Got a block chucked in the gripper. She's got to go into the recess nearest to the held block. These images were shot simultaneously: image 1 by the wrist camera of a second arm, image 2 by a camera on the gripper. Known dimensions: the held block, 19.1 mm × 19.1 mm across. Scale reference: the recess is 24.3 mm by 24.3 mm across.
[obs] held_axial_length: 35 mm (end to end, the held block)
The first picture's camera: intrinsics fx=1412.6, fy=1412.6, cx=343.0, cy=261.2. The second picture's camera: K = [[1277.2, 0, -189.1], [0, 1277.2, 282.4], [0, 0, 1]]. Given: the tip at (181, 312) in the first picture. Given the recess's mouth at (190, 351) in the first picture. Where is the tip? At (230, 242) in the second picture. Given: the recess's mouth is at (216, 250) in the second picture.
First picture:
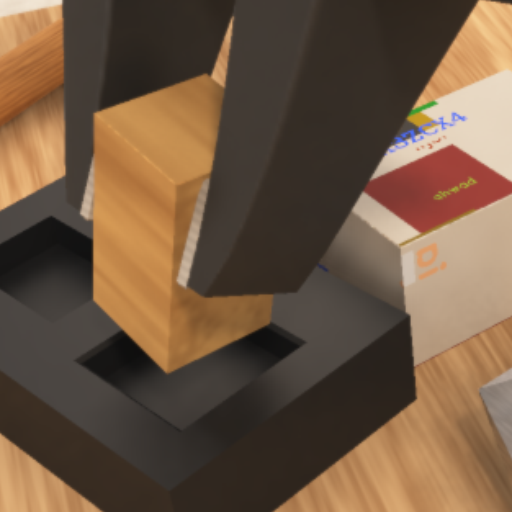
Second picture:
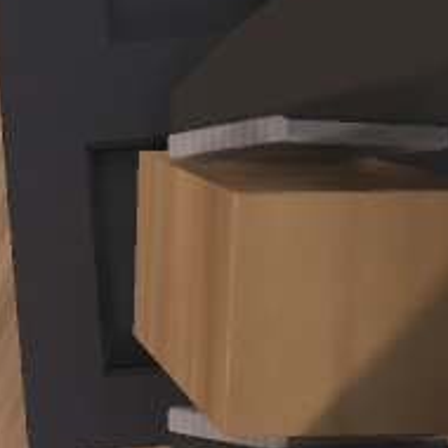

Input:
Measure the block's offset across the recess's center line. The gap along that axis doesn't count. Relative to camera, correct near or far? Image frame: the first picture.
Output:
Near
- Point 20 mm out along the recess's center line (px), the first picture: (168, 246)
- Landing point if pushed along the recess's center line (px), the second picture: (218, 244)

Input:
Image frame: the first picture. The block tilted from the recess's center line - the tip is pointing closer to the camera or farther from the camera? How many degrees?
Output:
Farther, 7°

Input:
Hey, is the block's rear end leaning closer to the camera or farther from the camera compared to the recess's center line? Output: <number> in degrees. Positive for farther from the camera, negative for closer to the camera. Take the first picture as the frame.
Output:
-7
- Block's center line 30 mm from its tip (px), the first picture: (190, 153)

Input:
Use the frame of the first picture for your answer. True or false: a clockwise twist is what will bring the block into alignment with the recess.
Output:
False

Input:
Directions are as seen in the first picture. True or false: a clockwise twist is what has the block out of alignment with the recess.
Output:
True
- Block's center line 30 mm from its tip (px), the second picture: (334, 303)

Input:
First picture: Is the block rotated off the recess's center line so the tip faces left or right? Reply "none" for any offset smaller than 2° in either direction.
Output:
Left

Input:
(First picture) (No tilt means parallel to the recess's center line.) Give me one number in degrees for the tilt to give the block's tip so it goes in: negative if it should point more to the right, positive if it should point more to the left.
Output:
-11°
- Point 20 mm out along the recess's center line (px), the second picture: (251, 244)
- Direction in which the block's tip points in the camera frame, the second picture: [0.04, -0.19, 0.98]
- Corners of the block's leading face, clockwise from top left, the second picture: (138, 150), (330, 147), (319, 332), (133, 334)
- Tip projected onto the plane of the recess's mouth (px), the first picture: (189, 349)
